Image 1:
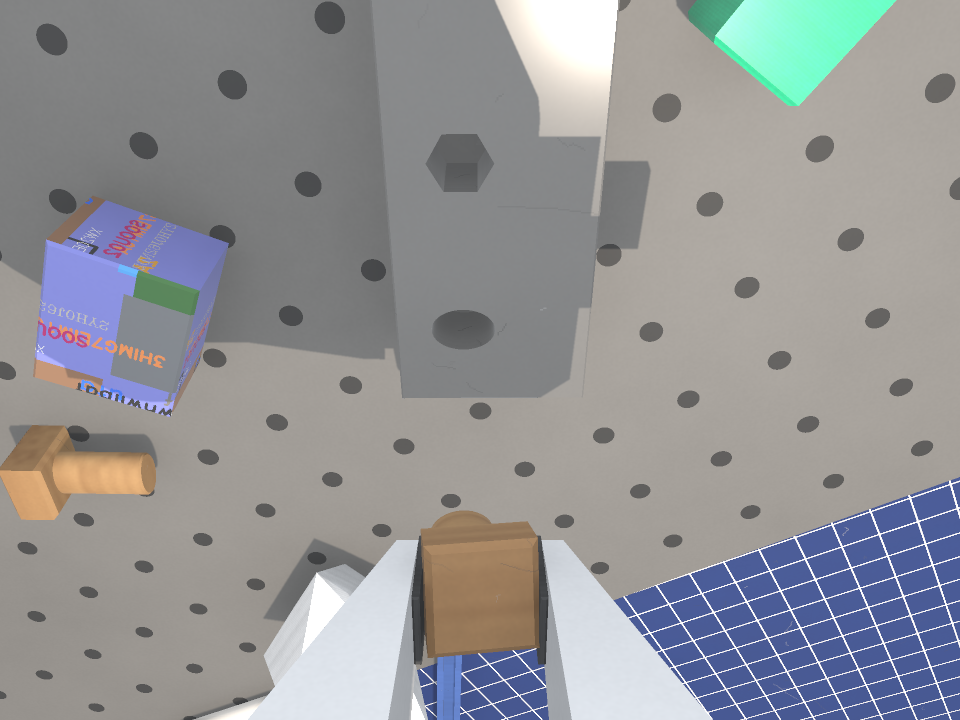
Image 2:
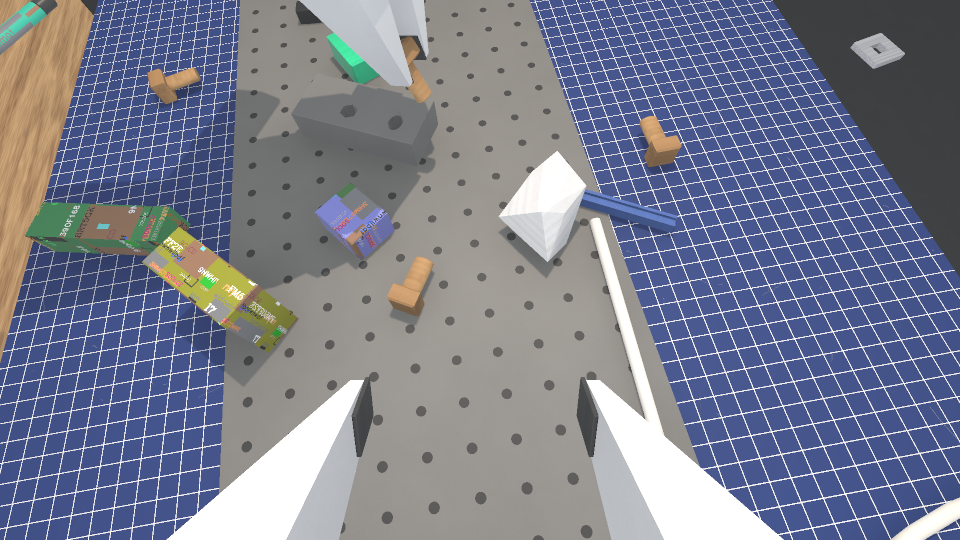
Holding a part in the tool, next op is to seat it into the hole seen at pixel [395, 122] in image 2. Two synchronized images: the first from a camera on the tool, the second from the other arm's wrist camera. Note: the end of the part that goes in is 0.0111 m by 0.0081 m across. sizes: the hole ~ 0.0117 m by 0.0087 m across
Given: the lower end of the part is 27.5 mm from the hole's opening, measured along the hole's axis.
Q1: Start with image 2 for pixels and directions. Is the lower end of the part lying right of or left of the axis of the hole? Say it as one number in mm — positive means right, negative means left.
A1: 20
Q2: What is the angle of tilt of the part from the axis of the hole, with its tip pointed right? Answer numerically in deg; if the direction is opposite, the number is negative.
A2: 20
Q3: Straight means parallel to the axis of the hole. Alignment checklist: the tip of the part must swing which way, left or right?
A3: left
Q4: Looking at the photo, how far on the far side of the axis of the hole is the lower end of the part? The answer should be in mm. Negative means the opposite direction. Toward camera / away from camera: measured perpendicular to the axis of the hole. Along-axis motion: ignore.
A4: -14
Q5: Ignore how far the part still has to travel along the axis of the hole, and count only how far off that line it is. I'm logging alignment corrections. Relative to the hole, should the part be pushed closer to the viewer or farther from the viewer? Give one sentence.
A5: It should be pushed farther from the viewer.
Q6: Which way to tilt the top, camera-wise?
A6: Toward the camera.
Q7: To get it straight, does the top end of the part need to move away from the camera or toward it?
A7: Toward
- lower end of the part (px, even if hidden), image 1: (461, 532)
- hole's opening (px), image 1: (463, 330)
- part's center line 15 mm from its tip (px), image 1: (471, 562)
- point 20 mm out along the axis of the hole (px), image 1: (461, 396)
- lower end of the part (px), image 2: (424, 97)
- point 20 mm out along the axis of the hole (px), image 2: (387, 97)
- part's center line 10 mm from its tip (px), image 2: (414, 81)
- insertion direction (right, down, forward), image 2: [0.05, 0.42, 0.91]
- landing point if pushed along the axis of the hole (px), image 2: (431, 131)
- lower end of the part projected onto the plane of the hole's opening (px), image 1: (464, 429)
